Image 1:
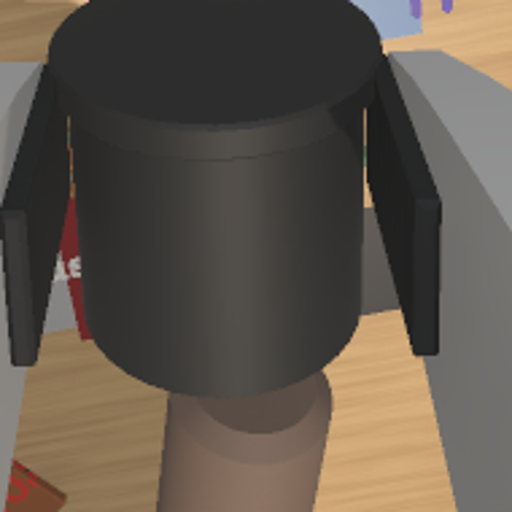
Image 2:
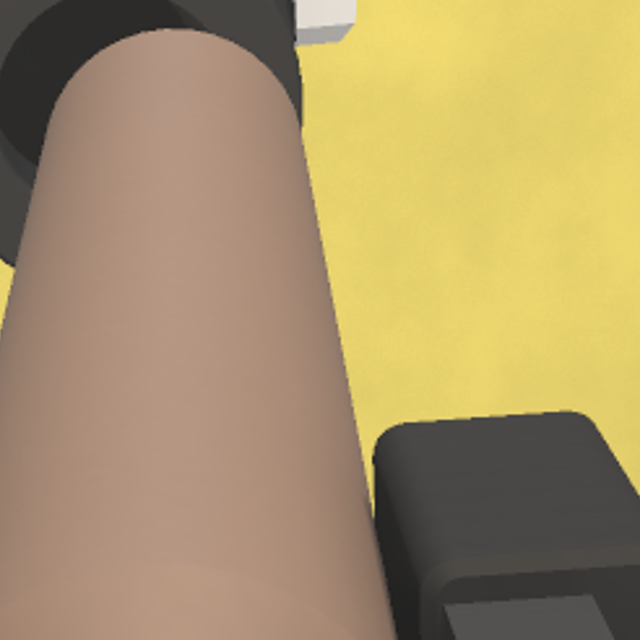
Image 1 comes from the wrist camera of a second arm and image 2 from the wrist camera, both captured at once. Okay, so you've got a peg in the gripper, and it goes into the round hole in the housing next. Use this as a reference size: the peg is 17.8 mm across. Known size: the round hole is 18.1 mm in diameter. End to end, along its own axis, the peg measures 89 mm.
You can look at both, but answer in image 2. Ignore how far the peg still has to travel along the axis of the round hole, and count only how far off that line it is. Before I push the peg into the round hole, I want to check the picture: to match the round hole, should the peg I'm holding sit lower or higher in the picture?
higher
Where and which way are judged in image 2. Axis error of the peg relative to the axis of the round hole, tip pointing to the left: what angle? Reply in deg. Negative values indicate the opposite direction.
-6
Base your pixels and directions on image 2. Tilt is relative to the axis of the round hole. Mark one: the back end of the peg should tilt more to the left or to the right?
right
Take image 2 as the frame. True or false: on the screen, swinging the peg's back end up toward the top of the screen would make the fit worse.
False
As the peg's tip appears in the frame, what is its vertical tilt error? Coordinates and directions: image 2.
Tip tilted up
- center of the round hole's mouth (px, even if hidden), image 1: [222, 297]
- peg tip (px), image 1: [252, 378]
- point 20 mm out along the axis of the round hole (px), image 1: [226, 449]
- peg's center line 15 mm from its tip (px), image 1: [239, 472]
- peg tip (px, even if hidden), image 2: [173, 149]
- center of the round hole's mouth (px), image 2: [115, 110]
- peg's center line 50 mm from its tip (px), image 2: [168, 409]
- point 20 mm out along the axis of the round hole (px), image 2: [138, 144]
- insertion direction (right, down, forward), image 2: [-0.07, -0.24, 0.97]
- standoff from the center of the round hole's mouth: 1.20 cm
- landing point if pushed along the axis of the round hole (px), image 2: [157, 128]
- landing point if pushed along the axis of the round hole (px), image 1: [250, 286]
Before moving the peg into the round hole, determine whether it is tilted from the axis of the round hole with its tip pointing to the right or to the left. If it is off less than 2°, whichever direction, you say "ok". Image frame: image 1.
right
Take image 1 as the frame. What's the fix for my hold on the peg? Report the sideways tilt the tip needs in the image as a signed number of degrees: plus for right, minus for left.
-7°
